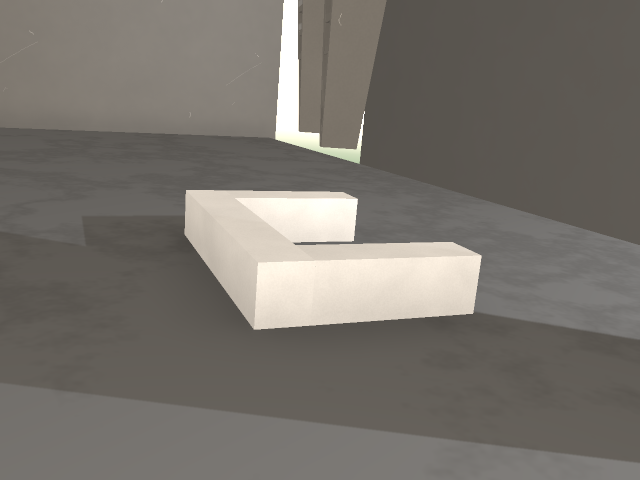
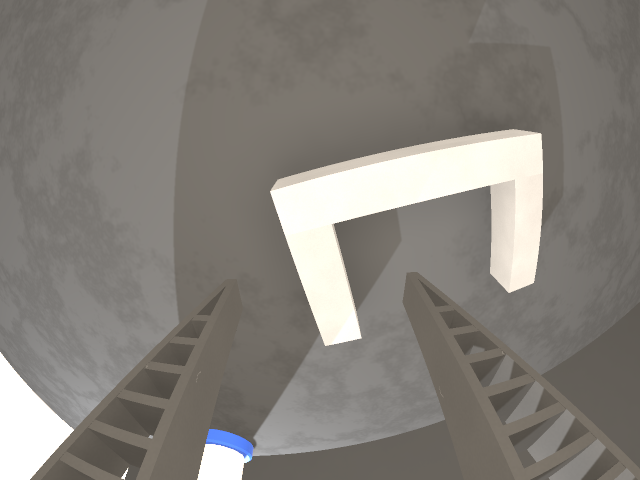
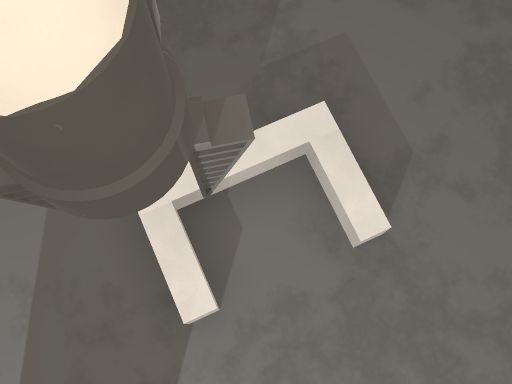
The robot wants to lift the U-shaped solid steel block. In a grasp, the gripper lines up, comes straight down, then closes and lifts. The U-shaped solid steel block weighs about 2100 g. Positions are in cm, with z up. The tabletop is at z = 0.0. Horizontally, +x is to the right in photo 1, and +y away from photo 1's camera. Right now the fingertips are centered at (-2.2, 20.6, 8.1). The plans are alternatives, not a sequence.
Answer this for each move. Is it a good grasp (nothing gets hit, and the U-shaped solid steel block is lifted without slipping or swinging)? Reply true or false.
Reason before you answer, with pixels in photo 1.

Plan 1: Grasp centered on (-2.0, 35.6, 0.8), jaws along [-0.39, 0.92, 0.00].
Open fingertips: (301, 215) and (337, 236)
Their height above the table: 0.8 cm
Way in: clear.
The fingers overlap it by 2.2 cm from their tips.
Width at the pads: 2.6 cm
Once gripped, the pads press on it head-on.
Weight: about 2100 g
Center of mass: (285, 243), 8.6 cm horizontally from the middle of where it's gripped
That's more twist than the pads can resist.
Answer: false

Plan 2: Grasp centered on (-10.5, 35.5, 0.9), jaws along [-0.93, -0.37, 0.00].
Open fingertips: (149, 214) and (242, 214)
Their height above the table: 0.9 cm
Way in: clear.
Between the pads: nothing. They close 1.1 cm to the side of it.
Answer: false
